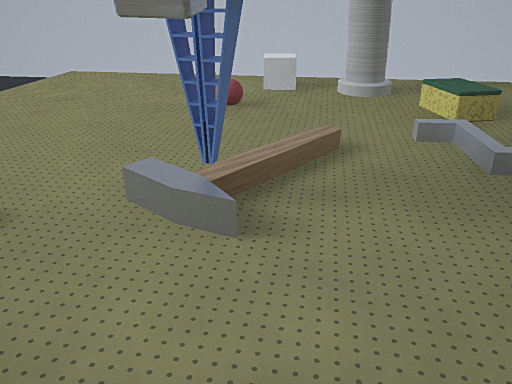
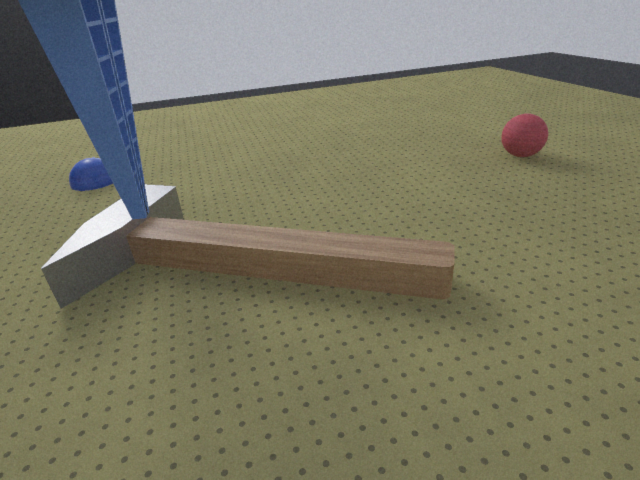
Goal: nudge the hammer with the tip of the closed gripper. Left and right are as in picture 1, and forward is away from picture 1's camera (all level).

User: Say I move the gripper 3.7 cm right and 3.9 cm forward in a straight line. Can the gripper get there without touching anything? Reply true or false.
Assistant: true
